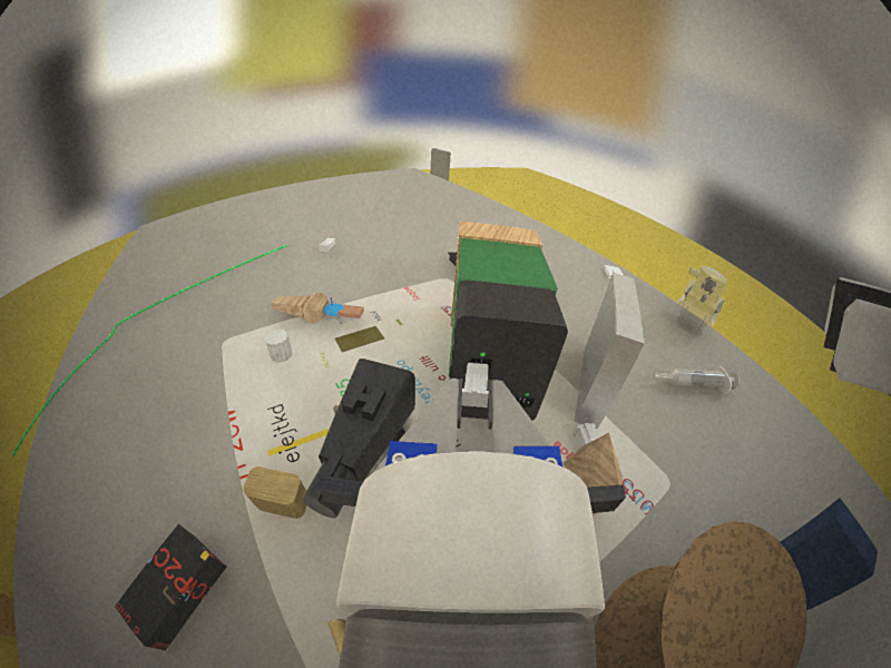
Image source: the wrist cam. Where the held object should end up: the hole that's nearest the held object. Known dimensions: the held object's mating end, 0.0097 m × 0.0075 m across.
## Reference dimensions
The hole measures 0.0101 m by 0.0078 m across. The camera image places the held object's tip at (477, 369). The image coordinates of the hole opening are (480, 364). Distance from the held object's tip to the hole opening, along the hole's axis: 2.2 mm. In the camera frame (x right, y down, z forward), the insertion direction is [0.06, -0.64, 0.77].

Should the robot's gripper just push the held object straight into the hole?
No. Tilt the held object's tail end 4° right and 6° farther from the camera, pivoting on its leading end. Turn it 4° clockwise, as seen from its tail end. Shift the held object 0.15 cm right and 0.12 cm closer to the camera. Then slide it straight in.
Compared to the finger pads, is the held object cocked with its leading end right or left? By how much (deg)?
right, 4°
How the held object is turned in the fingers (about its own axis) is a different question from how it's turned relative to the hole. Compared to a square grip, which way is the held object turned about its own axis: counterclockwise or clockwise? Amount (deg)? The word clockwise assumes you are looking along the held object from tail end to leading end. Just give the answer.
0°
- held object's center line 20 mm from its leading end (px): (474, 397)
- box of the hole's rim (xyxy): [469, 357, 492, 371]
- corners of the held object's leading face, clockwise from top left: (467, 362), (488, 364), (487, 376), (467, 374)
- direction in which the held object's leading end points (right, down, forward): [0.13, -0.55, 0.82]
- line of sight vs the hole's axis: 43°
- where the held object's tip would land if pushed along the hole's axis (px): (477, 366)
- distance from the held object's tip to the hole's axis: 0.19 cm
